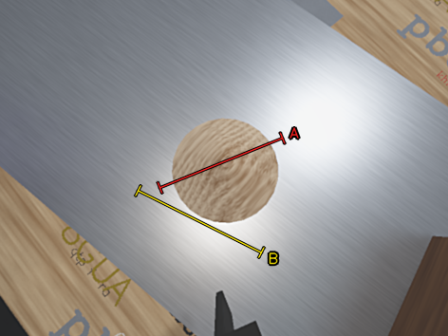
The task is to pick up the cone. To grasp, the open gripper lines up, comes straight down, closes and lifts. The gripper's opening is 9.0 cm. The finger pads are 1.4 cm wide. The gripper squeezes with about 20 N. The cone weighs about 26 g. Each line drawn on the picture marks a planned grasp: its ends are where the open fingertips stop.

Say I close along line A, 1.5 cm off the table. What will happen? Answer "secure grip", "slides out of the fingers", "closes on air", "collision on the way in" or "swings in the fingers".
slides out of the fingers
